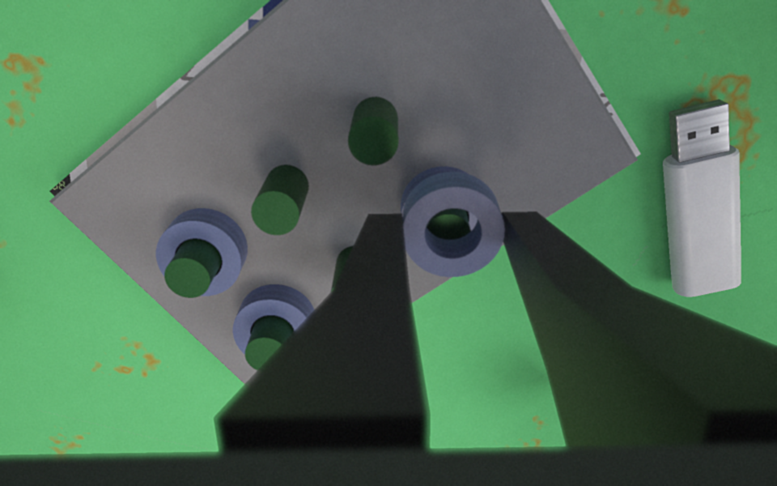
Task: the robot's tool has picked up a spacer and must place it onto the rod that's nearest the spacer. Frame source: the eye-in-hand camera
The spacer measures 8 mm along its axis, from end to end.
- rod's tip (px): (447, 236)
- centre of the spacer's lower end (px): (450, 216)
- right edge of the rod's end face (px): (471, 231)
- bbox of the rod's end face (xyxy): [424, 214, 471, 257]
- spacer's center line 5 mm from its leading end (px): (452, 227)
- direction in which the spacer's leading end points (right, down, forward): [0.02, -0.48, 0.88]
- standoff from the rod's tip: 2.4 mm
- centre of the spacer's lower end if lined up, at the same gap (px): (448, 241)
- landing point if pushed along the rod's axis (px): (449, 211)

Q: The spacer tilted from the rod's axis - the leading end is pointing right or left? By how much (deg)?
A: right, 1°

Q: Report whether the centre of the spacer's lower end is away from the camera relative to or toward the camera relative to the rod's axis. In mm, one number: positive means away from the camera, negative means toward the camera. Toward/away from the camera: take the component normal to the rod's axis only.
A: -5.7

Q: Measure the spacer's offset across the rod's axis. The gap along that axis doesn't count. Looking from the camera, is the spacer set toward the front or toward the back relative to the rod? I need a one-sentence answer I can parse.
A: It is set toward the front.

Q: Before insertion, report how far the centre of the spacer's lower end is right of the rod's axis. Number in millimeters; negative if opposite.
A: 1.4

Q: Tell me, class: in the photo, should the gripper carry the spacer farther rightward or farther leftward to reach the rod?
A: It should carry it farther leftward.

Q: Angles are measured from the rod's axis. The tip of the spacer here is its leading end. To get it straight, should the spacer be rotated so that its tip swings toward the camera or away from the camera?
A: Away from the camera
